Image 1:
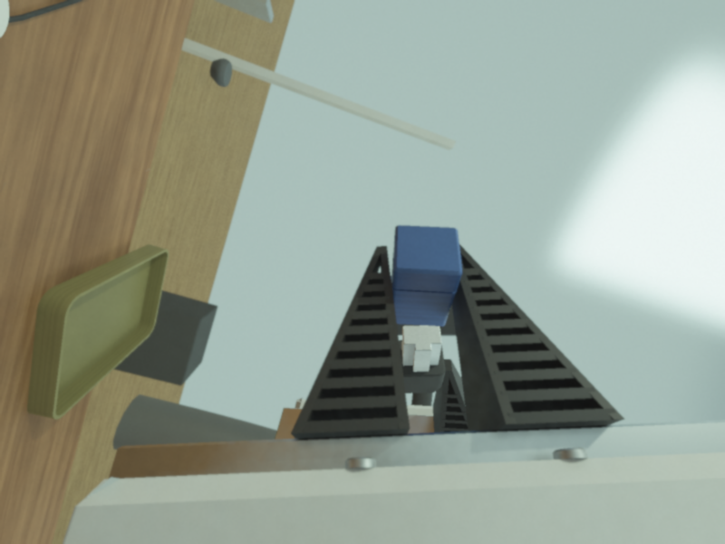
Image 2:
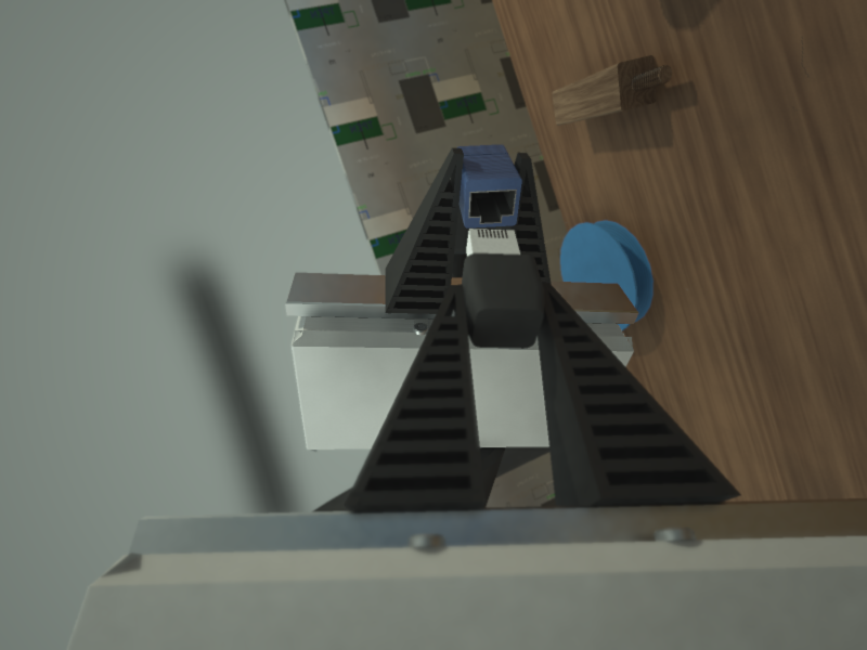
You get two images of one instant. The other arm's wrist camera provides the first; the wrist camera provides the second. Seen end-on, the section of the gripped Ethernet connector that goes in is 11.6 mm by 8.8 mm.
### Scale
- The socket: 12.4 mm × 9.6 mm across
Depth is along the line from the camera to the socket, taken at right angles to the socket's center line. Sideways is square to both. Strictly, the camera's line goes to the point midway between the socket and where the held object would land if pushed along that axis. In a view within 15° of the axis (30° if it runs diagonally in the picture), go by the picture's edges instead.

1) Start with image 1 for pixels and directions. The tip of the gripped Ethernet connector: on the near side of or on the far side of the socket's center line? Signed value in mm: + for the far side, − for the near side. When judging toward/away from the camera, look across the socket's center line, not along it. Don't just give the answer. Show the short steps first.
Leading end at (421, 334), socket at (416, 302)
Gap along the axis ≈ 14.0 mm
Pushed straight in, it lands at (427, 311)
Its miss has a component of 6.2 px to the near side
Scale that way ≈ 2.97 px/mm
Offset = 6.2 / 2.97 = 2.1 mm
=> -2.1

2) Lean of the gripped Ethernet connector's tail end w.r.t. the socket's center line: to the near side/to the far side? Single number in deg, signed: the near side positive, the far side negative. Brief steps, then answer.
Leading end at (421, 334)
30 mm back along its center line: (417, 375)
If it were straight, that would be at (412, 371)
The difference has a component of 1.8 px to the near side
At about 2.53 px/mm, that's 1.8 / 2.53 = 0.7 mm
Its tail end leans asin(0.7 / 30) = 1° that way, so its leading end points to the far side
=> 1

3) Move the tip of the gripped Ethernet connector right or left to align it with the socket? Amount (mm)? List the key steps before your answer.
Leading end at (421, 334), socket at (416, 302)
Gap along the axis ≈ 14.0 mm
Pushed straight in, it lands at (427, 311)
Its miss has a component of 12.3 px right
Scale that way ≈ 3.59 px/mm
Offset = 12.3 / 3.59 = 3.4 mm
=> left, 3.4 mm

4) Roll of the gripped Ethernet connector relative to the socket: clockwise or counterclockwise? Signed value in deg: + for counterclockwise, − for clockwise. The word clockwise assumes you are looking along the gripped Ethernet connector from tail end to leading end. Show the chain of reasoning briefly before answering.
Across its leading end, its midline runs from (403, 334) to (440, 333)
Matched to the socket, that would run from (403, 333) to (440, 335)
So it's rolled about 4° clockwise
=> -4

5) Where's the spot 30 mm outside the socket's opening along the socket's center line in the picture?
(407, 348)

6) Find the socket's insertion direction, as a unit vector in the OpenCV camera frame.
[-0.01, -0.60, -0.80]

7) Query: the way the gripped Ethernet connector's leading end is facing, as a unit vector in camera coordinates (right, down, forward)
[-0.07, -0.64, -0.77]

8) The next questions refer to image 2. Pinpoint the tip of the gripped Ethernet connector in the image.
(489, 239)

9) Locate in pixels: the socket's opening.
(492, 203)

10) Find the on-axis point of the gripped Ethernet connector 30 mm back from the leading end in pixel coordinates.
(505, 320)

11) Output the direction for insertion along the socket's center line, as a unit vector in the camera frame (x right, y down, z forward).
[-0.08, -0.68, 0.73]

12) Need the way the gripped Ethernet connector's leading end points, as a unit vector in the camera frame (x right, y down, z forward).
[-0.02, -0.71, 0.70]

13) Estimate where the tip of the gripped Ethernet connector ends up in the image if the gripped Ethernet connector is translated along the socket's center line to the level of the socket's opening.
(481, 213)

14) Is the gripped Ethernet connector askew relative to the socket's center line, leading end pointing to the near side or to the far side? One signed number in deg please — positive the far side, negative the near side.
-1
